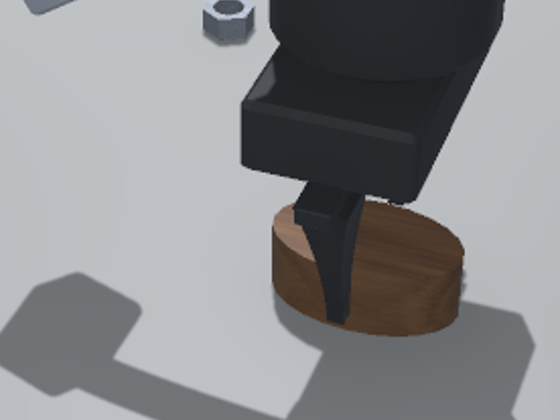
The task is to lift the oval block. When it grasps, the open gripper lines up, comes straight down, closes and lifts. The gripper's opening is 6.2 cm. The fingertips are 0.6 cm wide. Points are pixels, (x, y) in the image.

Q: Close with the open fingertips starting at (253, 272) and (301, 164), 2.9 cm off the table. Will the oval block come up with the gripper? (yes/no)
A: no
